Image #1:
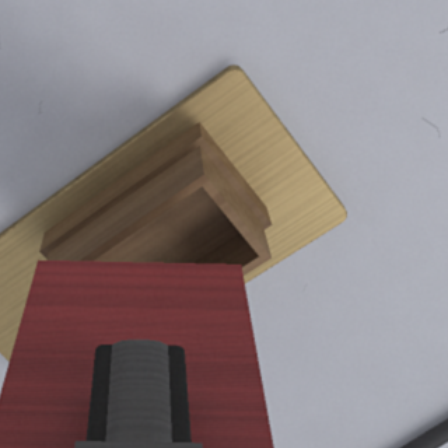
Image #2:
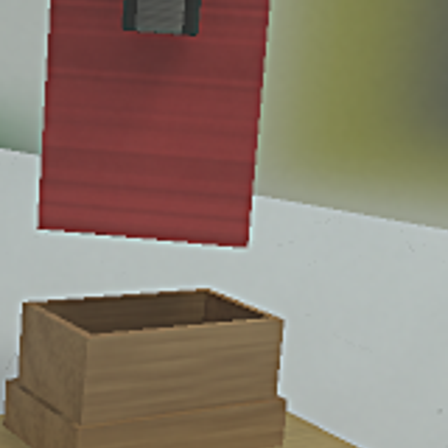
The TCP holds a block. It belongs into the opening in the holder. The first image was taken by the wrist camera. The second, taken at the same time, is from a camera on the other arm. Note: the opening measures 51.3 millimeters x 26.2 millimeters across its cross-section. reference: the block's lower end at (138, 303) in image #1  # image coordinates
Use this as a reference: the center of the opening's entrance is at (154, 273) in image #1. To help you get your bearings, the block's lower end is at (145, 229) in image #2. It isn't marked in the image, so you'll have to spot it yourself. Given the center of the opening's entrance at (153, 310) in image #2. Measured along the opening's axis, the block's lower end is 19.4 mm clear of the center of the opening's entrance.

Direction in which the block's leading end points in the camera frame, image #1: [0.03, -0.44, 0.90]
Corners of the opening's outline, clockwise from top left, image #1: (51, 289), (202, 186), (259, 256), (111, 351)
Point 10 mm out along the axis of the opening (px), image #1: (154, 292)
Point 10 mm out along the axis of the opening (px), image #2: (157, 270)
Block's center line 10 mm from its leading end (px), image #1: (137, 327)
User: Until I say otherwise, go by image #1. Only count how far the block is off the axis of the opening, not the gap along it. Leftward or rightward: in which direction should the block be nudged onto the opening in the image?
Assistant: Rightward
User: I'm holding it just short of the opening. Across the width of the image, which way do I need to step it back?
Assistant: To the right.
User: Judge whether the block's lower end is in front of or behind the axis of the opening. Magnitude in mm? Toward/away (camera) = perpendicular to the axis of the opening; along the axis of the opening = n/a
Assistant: In front, 2.7 mm
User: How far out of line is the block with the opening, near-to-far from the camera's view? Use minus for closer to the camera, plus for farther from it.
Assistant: -2.7 mm
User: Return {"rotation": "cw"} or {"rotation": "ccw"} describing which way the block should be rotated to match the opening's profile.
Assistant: {"rotation": "ccw"}
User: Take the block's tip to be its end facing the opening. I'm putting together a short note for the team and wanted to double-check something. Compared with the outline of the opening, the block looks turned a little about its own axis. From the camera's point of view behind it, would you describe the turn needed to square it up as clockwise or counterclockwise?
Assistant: Counterclockwise
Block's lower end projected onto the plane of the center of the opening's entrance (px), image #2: (138, 306)
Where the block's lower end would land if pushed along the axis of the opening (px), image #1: (140, 264)
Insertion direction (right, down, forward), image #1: [0.02, -0.43, 0.90]
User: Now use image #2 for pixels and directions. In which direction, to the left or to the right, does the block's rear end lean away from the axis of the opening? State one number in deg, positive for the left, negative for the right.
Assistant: +1
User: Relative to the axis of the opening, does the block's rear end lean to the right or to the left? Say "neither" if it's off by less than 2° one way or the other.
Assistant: neither
